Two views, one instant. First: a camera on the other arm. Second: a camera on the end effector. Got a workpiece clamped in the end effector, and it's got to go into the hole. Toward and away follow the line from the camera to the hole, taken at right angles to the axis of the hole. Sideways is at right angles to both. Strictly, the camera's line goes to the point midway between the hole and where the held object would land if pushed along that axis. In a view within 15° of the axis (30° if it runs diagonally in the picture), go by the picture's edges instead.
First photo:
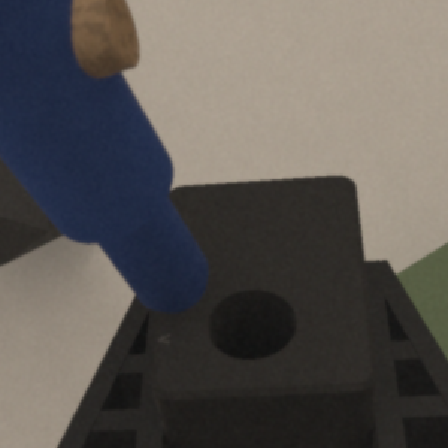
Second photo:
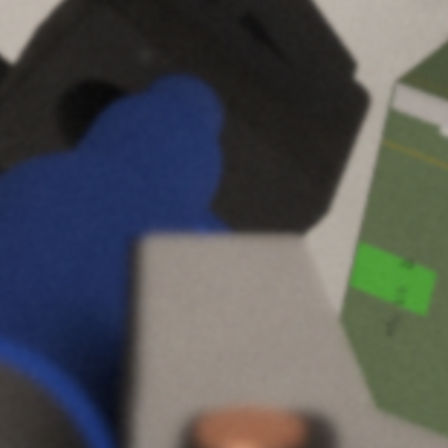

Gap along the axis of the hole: 0.8 mm
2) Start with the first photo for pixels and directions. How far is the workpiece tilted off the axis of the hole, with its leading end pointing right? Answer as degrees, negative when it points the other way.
15
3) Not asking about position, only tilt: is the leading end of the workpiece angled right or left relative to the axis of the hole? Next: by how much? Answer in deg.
Right, 15 degrees
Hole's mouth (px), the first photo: (251, 323)
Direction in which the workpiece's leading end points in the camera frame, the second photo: [0.17, -0.36, 0.92]
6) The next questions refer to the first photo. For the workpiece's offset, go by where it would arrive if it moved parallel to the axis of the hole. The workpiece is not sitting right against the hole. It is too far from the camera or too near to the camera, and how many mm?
Too far from the camera, by 5.0 mm.
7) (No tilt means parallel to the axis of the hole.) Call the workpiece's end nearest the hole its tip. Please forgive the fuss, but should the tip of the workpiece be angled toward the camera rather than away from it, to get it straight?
Yes
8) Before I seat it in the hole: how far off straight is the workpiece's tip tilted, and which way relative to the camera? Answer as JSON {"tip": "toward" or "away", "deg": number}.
{"tip": "away", "deg": 3}
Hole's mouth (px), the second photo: (100, 121)
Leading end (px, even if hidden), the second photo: (182, 111)
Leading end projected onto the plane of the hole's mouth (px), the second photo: (185, 106)
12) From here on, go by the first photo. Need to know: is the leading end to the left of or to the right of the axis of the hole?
Left
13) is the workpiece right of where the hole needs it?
no
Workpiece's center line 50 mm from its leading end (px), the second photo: (56, 320)
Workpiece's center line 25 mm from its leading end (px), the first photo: (45, 91)
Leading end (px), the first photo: (178, 287)
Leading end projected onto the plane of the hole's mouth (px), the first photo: (179, 293)
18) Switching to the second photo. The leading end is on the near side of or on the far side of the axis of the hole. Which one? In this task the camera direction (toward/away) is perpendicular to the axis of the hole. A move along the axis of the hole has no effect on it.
Near side
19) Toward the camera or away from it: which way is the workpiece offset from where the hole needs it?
Toward
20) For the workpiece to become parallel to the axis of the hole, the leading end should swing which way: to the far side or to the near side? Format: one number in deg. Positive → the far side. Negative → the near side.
-15
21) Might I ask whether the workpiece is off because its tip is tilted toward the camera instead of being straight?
No
